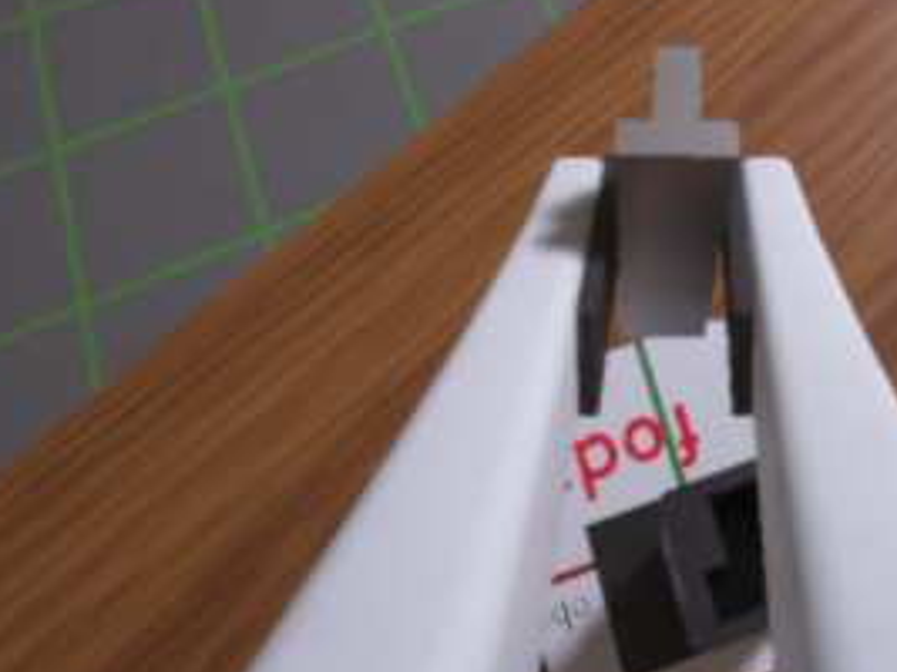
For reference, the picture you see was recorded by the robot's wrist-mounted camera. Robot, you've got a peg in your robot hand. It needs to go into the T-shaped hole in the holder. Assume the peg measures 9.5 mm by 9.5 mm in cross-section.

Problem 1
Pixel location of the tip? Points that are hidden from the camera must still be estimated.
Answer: (663, 296)

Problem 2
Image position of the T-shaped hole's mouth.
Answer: (749, 545)

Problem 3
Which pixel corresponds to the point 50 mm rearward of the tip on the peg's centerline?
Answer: (677, 100)

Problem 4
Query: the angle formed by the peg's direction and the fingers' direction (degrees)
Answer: 47°

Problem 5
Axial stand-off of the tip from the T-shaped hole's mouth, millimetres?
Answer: Hard to tell when looking along the axis: probably 0 to 4 mm. A side view would settle it.

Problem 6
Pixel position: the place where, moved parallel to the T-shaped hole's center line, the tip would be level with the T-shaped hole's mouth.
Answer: (663, 297)

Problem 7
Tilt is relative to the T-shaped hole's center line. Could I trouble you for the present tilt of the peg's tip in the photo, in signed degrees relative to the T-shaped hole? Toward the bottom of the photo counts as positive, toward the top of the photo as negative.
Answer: +2°

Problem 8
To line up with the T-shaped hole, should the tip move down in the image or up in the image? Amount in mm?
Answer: Down, 25.7 mm

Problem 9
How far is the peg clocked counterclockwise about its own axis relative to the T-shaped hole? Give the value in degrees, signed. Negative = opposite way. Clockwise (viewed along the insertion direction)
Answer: -19

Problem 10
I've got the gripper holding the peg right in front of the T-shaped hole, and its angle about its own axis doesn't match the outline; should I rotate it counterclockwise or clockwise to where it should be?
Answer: Rotate it 19° counterclockwise.

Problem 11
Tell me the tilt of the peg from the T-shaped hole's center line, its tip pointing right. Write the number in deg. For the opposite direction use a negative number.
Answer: -1

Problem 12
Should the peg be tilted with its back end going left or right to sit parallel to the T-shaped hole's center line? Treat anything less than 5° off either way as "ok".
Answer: ok
